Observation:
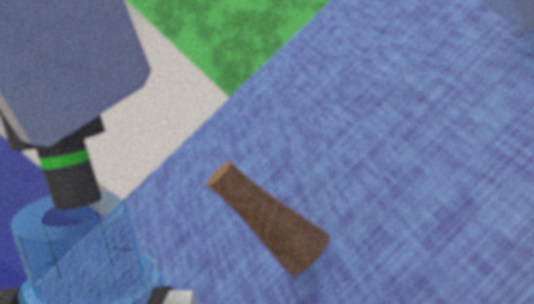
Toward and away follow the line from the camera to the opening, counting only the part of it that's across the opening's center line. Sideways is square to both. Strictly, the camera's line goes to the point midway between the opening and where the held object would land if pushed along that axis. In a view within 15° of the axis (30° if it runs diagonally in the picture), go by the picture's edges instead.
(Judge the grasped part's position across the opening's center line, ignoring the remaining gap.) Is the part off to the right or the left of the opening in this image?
The right
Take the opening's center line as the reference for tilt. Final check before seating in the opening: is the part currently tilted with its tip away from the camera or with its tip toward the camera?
It is tilted with its tip 14.9° toward the camera.
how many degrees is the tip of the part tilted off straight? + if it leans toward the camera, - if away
+14.9°
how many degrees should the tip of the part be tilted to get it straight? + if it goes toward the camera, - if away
-14.9°
